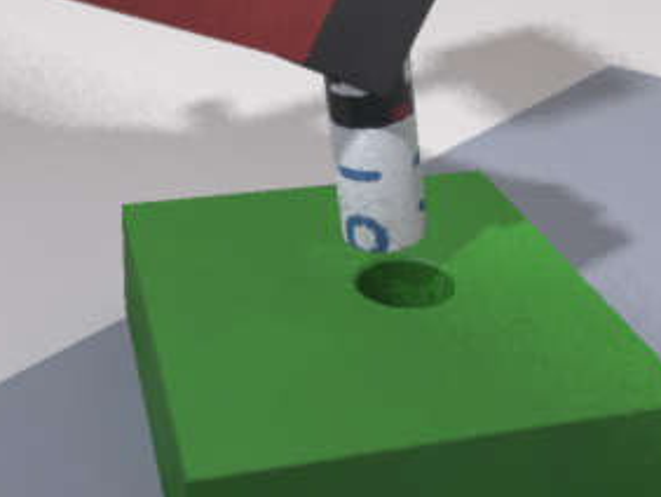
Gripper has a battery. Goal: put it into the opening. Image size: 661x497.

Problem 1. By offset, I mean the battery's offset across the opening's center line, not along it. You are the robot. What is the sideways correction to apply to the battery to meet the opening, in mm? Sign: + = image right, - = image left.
+4 mm

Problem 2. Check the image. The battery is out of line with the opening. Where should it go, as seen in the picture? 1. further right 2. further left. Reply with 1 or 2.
1

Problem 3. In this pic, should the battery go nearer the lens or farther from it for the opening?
Nearer

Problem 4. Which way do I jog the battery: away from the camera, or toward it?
toward

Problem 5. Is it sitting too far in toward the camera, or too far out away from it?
Too far out away from it

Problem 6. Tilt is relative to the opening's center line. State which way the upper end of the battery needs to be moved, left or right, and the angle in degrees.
Right, 7 degrees

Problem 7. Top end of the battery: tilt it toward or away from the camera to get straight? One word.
away
